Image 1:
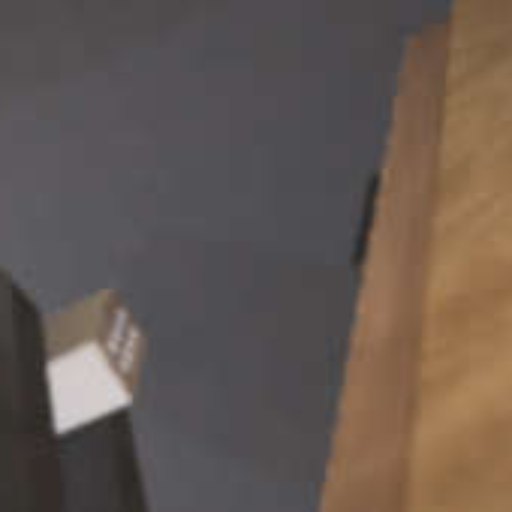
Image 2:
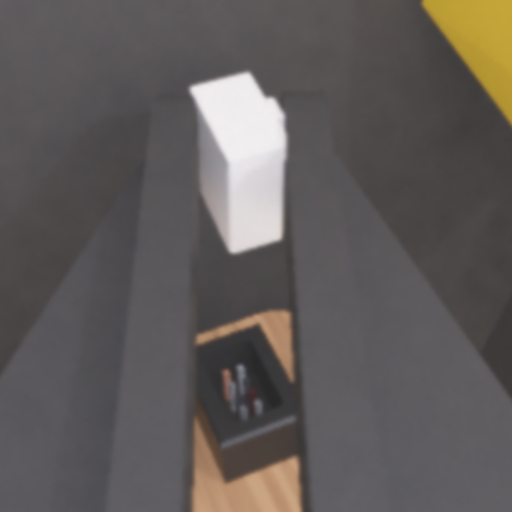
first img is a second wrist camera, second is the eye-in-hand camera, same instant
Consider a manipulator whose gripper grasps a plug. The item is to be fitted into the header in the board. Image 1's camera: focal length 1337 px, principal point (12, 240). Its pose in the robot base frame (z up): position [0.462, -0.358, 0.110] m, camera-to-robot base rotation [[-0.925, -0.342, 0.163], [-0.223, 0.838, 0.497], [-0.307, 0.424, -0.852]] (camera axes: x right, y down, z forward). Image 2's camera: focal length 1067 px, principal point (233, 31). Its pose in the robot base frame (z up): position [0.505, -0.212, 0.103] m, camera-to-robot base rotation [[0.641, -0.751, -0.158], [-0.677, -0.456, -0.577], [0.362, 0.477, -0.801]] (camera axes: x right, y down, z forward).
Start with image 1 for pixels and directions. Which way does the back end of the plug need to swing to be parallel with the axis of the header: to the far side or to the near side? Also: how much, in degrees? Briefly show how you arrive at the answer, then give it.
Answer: Leading end at (124, 341)
10 mm back along its center line: (27, 385)
If it were straight, that would be at (32, 380)
The difference has a component of 6.5 px to the near side
At about 5.65 px/mm, that's 6.5 / 5.65 = 1.2 mm
Its back end leans asin(1.2 / 10) = 7° that way, so its leading end points to the far side
So: 7° to the far side
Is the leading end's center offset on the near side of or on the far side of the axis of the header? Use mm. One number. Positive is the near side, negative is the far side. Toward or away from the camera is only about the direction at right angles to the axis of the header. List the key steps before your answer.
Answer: Image 1: leading end at (124, 341), header at (394, 283)
Image 2: leading end at (240, 213), header at (241, 379)
Let g be the gap along the axis, d the offset away from image 1's camera, and s the offset downward in image 1
s ≈ -4.1 mm
In image 1 it looks 22.7 mm out along the axis: 0.97 g - 0.25 d - 0.01 s = 22.7
In image 2 it looks 18.6 mm out along the axis: 0.64 g + 0.6 d - 0.48 s = 18.6
Solving: g = 23.9 mm, d = 2.2 mm
So: -2.2
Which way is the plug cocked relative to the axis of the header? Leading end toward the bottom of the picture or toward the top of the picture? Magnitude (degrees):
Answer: 1° up
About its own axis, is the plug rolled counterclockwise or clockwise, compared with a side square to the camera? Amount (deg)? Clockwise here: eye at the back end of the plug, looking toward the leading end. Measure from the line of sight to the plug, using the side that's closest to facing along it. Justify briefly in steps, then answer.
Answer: Across its leading end, its midline runs from (104, 310) to (142, 370)
Square to the camera, that would run from (108, 306) to (139, 375)
So it's rolled about 21° clockwise
So: 21° clockwise
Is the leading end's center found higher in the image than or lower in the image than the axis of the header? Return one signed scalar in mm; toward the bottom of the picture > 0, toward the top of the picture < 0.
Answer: -4.1
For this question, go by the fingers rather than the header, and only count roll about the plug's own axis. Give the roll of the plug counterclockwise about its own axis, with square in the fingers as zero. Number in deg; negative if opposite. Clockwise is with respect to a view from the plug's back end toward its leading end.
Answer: 20
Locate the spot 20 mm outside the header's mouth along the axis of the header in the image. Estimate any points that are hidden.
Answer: (172, 373)
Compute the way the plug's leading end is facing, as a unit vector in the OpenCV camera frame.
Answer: [0.83, -0.42, -0.37]
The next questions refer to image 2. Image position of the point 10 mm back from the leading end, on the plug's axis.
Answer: (239, 153)
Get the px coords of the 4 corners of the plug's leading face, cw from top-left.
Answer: (198, 189), (248, 175), (283, 239), (230, 255)
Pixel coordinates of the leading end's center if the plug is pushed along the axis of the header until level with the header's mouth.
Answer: (252, 352)
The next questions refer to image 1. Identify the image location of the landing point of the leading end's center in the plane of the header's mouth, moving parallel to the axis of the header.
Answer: (378, 231)
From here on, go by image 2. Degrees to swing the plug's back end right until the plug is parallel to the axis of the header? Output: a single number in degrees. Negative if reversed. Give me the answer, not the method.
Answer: -3
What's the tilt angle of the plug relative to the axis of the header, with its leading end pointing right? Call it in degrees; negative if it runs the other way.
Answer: -3
